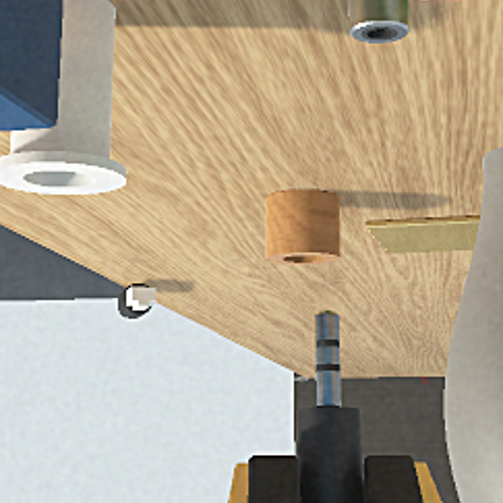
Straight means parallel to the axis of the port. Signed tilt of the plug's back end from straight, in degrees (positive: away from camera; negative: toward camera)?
-3.4°
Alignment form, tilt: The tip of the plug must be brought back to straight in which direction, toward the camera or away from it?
The tip must be brought back 3.4° toward the camera.
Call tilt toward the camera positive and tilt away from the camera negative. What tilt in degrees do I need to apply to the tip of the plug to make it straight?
+3.4°
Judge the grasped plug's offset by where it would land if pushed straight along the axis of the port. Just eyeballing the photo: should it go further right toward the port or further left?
It should go further right.
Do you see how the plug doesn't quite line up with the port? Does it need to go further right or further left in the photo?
It needs to go further right.
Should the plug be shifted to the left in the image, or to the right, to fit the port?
It should be shifted to the right.
